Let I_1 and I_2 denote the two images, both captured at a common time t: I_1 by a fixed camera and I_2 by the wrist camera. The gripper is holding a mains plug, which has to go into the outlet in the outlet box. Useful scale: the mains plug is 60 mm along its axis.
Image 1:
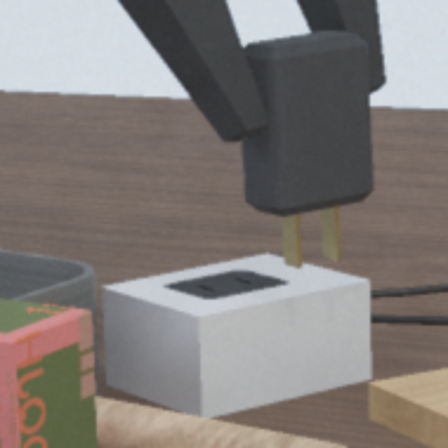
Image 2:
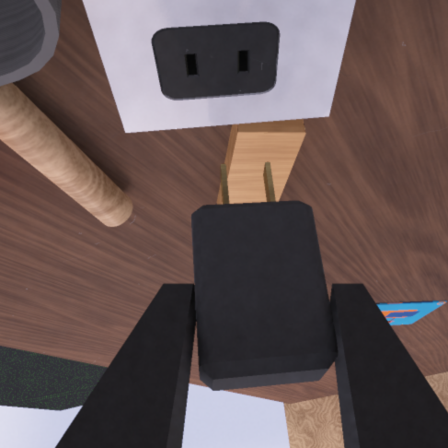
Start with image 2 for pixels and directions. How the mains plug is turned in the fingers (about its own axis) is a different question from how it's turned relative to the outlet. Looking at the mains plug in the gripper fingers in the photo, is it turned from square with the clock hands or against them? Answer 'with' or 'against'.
with
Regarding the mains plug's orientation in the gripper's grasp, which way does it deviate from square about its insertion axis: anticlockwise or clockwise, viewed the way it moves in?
Clockwise
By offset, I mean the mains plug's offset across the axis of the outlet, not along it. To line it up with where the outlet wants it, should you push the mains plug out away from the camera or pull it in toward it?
Pull in
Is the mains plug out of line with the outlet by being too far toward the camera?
No
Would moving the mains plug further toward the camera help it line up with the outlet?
Yes
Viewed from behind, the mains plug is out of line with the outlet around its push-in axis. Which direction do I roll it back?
Counterclockwise
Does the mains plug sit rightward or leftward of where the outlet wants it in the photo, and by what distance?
Rightward, 3.5 mm
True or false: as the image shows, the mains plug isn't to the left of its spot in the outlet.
True
